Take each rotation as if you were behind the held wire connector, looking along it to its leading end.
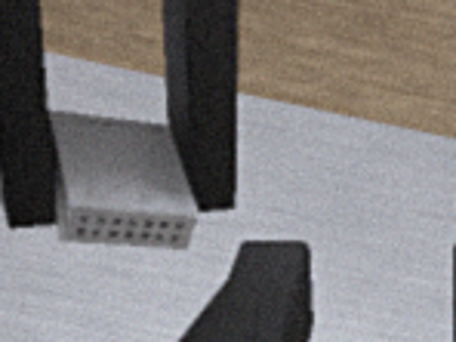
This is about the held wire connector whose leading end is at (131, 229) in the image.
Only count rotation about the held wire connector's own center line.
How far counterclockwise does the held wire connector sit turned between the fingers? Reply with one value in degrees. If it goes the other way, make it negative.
12
